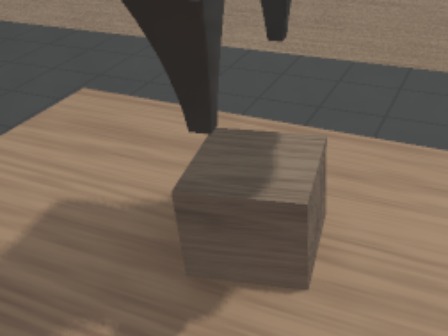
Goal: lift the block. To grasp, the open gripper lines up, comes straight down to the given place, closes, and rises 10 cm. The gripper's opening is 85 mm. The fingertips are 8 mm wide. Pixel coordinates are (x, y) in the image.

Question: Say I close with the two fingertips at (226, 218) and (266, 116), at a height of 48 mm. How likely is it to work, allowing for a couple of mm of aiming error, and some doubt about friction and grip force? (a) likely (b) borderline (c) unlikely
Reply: b
